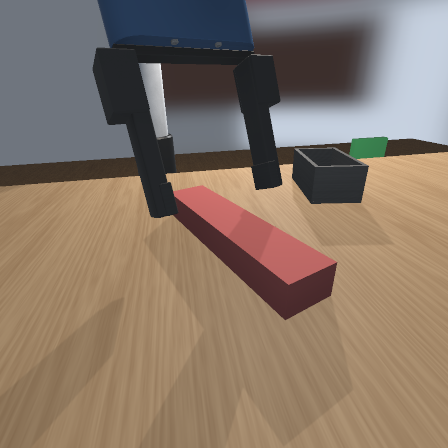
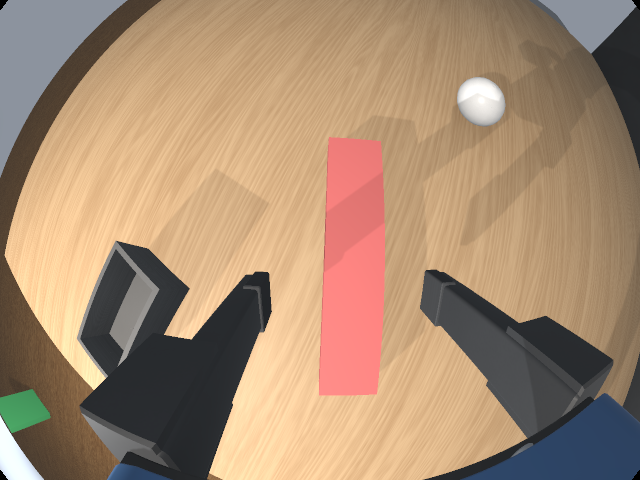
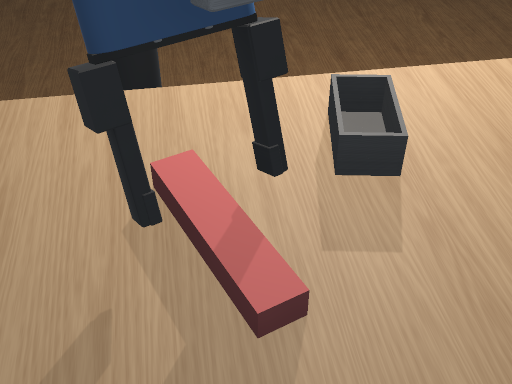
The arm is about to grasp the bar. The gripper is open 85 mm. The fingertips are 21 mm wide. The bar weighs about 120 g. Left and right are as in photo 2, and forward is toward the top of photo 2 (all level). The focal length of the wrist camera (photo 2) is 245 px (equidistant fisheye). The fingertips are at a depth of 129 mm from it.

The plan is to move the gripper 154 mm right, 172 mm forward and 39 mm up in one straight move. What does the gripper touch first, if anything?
Nothing
